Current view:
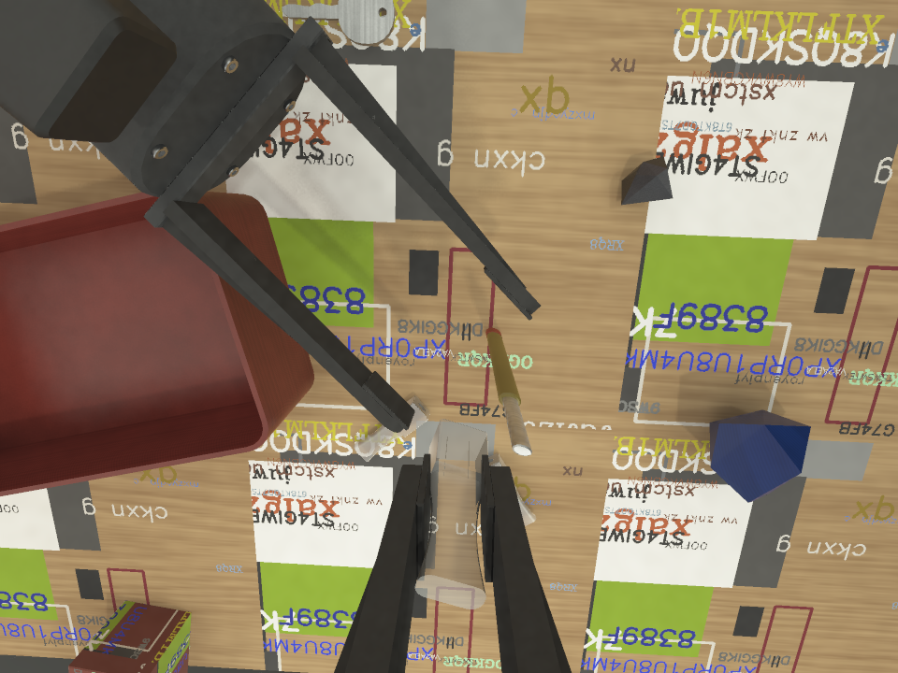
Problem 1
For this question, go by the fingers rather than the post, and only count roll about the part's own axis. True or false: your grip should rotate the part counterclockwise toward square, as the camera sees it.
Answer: True
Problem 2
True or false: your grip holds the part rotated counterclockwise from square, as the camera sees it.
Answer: False
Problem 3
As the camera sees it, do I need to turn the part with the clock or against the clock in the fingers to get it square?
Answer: against
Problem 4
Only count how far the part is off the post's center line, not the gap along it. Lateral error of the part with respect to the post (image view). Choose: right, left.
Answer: Left
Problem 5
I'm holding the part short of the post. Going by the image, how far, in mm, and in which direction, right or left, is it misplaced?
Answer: 17.8 mm, left
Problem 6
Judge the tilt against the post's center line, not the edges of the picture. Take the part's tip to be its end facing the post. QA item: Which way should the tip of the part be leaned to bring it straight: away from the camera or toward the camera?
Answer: The tip should be leaned 8° away from the camera.
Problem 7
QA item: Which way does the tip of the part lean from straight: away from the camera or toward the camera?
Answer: The tip leans 8° toward the camera.
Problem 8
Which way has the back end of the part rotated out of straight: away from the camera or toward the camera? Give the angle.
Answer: Away from the camera, 8°
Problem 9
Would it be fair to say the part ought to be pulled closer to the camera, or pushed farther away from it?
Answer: pushed
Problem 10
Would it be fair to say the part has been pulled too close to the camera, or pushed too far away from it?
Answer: pulled
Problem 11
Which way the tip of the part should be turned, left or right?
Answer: It should be turned to the left.
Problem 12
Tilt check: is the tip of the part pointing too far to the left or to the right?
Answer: right
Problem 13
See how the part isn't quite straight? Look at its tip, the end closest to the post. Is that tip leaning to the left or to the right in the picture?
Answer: Right
